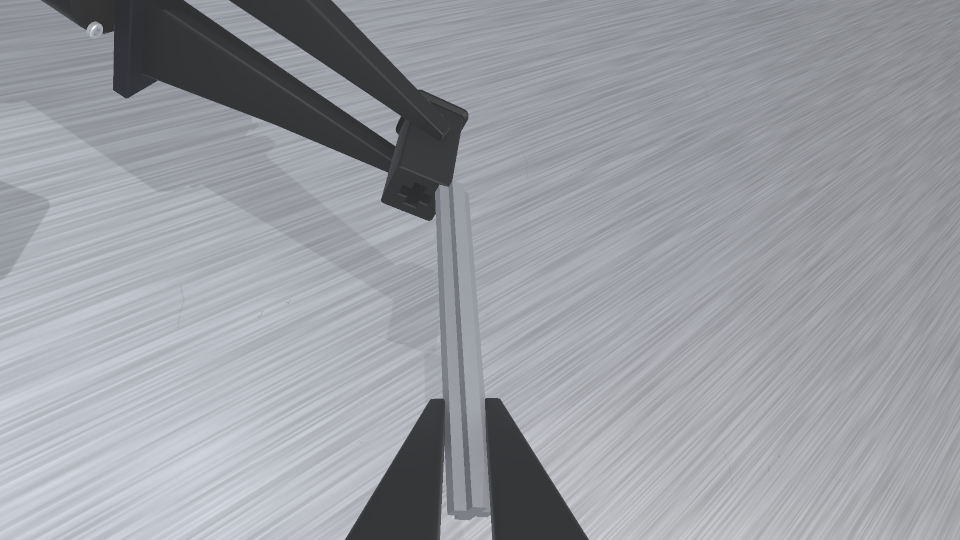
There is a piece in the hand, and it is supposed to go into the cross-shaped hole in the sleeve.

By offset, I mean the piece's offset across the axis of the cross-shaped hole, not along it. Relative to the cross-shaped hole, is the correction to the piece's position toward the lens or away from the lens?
Away from the lens
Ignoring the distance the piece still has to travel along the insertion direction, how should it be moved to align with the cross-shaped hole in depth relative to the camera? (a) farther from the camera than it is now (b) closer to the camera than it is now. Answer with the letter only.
a
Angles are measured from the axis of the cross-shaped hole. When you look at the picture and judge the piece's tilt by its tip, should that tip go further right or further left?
The tip should go further right.
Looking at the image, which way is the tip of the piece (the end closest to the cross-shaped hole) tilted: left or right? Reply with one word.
left
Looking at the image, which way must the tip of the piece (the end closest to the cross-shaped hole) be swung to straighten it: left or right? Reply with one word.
right
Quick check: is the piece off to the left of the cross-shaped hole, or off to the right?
It's off to the right.
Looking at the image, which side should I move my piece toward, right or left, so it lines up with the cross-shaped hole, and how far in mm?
Left, 9.9 mm
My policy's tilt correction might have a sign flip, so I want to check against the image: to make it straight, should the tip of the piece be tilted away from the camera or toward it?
The tip should be tilted away from the camera.
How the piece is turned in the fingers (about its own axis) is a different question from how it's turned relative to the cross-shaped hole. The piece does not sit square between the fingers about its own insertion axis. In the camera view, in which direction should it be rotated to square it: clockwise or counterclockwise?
Counterclockwise
